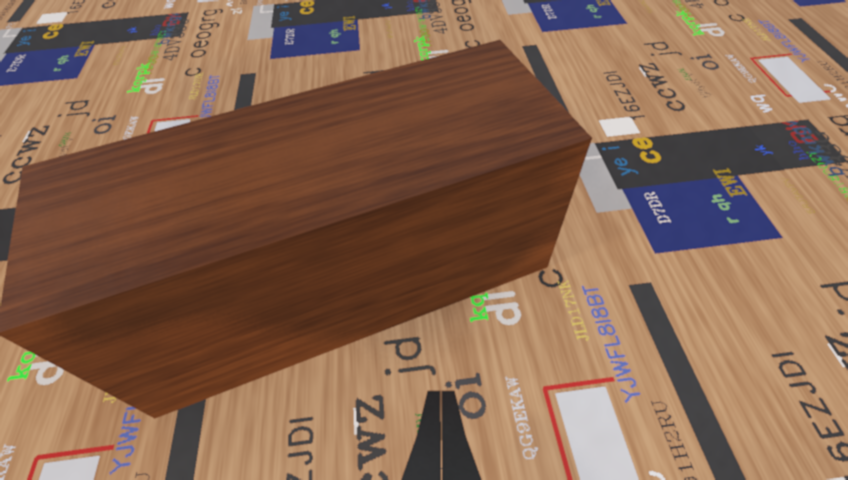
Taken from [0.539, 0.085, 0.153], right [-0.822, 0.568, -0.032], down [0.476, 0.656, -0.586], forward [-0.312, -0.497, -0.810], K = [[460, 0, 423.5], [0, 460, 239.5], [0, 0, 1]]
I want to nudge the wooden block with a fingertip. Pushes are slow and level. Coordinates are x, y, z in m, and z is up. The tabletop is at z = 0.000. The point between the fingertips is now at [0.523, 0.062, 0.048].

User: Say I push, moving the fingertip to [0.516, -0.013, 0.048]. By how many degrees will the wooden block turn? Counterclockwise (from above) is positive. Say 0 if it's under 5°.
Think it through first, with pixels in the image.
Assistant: The push goes from [441, 415] to [316, 195].
In the image, it goes mostly up.
The center of mass is at [330, 225]. Projected to the push's height, it's at [320, 196].
The push's line passes through the center of mass.
Pushing up, through the center of mass, slides it with almost no turn.
Answer: 0
